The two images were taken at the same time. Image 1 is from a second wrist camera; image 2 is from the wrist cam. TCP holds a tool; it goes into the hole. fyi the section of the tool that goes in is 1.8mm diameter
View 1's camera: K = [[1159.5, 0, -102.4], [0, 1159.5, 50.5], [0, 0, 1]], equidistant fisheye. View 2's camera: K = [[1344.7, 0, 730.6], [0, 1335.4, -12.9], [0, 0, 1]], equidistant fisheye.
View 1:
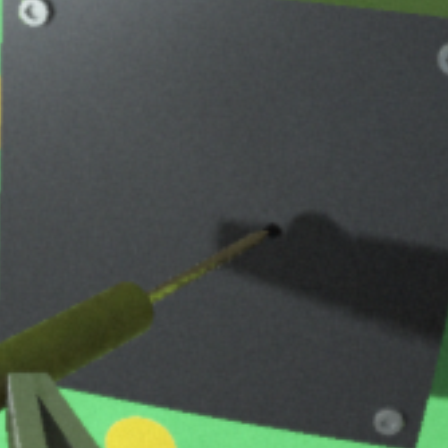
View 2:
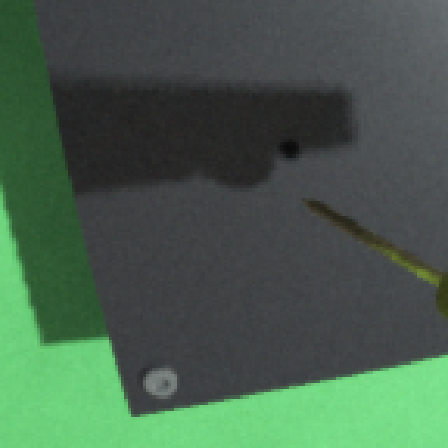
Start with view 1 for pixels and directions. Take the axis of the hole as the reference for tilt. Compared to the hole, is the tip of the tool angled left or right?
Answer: Right.
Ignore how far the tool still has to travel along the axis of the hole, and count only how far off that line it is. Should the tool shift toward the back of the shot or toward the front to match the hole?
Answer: Toward the back
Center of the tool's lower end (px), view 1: (267, 231)
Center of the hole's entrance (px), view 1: (272, 232)
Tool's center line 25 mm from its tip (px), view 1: (160, 291)
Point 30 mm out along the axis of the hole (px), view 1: (241, 332)
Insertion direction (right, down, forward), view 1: [0.41, -0.28, 0.87]
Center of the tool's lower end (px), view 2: (303, 199)
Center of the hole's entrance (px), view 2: (289, 150)
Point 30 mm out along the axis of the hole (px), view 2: (325, 261)
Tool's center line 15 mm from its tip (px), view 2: (373, 241)
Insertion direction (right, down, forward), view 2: [-0.41, -0.29, 0.86]
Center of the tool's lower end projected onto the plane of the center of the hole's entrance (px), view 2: (295, 175)
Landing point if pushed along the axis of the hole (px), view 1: (274, 211)
